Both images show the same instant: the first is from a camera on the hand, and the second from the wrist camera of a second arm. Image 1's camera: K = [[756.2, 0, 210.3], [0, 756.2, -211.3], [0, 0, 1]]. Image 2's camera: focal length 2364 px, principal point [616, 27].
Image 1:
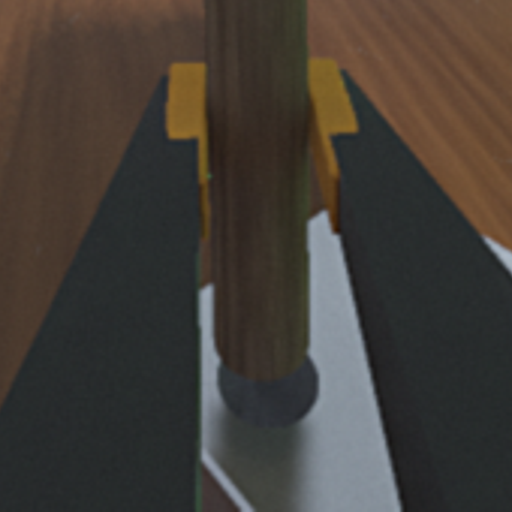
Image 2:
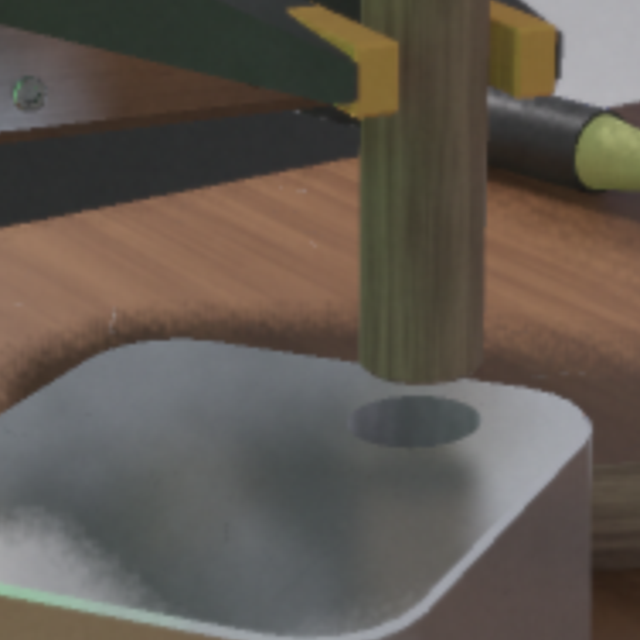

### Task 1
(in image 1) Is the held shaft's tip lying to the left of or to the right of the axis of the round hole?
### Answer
left
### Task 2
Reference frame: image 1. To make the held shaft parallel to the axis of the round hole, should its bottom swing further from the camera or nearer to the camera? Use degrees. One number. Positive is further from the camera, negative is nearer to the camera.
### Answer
0
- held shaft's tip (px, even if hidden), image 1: [261, 341]
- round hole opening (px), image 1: [267, 378]
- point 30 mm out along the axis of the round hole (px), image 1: [269, 193]
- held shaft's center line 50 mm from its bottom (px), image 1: [255, 18]
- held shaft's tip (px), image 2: [420, 365]
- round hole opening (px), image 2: [414, 421]
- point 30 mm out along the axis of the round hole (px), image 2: [412, 166]
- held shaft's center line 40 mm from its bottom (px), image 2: [425, 18]
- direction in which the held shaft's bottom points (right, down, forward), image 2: [-0.03, 0.98, 0.22]
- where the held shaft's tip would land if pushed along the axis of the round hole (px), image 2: [421, 418]
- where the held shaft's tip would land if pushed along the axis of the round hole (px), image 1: [261, 380]
